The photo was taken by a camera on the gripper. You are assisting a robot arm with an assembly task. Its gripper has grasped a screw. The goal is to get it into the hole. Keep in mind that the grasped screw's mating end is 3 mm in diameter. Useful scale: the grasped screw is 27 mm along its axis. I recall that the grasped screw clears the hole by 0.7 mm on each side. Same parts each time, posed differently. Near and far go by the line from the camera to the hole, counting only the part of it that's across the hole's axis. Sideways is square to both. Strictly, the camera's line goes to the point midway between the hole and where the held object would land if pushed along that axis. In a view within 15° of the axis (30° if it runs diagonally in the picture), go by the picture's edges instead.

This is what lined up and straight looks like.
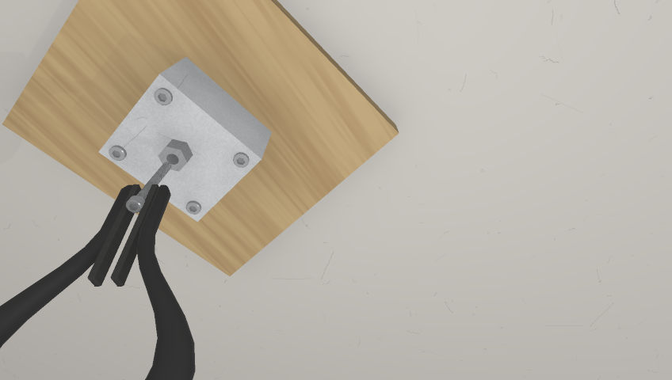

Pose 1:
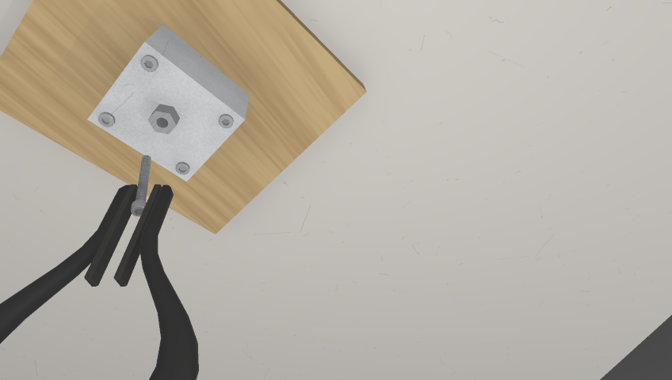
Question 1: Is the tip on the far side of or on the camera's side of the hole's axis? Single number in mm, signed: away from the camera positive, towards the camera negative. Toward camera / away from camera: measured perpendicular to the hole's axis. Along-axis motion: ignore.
1.9
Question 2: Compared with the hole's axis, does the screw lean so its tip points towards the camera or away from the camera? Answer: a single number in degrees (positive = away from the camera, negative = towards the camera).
0
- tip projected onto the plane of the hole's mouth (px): [163, 128]
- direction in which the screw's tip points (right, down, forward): [-0.26, -0.65, 0.71]
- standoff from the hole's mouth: 23.5 mm

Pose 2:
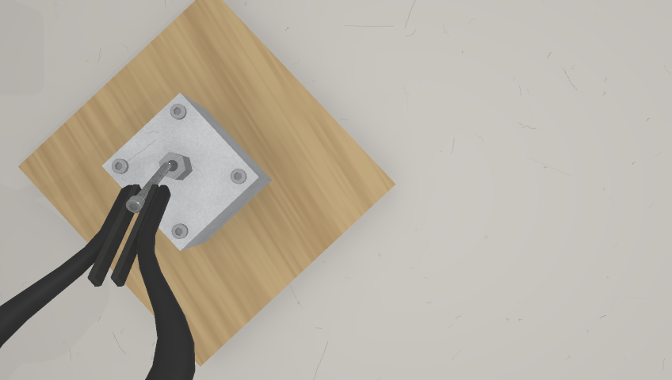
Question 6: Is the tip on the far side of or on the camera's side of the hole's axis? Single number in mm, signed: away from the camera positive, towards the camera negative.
-1.6
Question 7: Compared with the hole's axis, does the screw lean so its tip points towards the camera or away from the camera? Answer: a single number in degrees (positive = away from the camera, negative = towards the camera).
7
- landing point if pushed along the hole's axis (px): [176, 166]
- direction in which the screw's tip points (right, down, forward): [0.00, -0.51, 0.86]
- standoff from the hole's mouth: 7.1 mm

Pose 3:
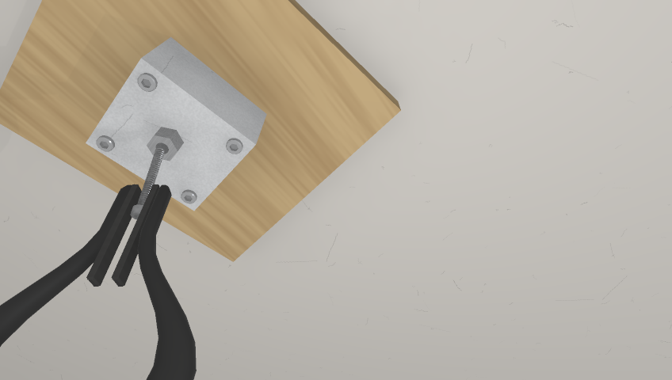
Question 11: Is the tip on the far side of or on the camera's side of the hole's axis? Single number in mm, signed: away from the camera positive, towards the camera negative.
-0.2
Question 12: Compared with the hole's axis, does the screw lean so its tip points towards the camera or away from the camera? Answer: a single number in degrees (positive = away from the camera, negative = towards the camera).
-13
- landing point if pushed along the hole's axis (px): [162, 147]
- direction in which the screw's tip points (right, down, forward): [-0.03, -0.80, 0.60]
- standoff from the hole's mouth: 1.9 mm

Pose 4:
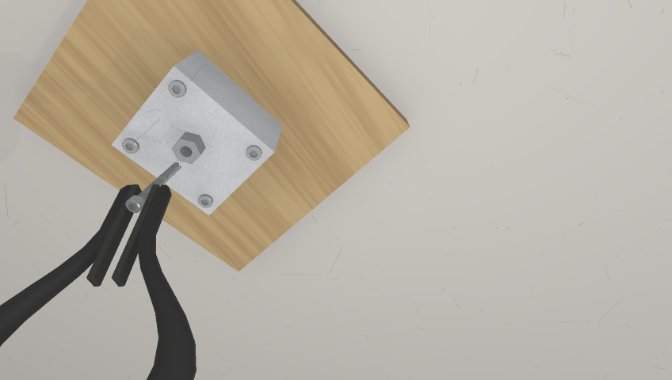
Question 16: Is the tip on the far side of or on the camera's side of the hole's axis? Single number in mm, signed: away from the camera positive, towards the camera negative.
2.7
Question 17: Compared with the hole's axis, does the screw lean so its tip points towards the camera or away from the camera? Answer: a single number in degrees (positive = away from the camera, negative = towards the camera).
-6
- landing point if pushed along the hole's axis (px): [183, 157]
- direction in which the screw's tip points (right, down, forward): [0.14, -0.51, 0.85]
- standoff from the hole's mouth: 6.5 mm

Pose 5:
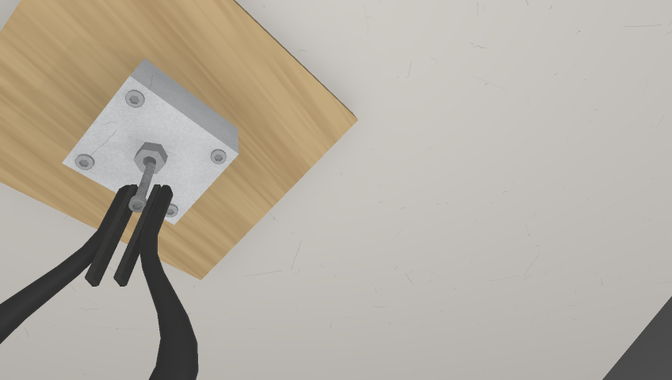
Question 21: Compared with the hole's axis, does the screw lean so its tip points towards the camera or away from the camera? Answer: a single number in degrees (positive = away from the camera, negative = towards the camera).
1
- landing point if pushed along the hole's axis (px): [152, 161]
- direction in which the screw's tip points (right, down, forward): [-0.24, -0.49, 0.83]
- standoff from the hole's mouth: 3.4 mm
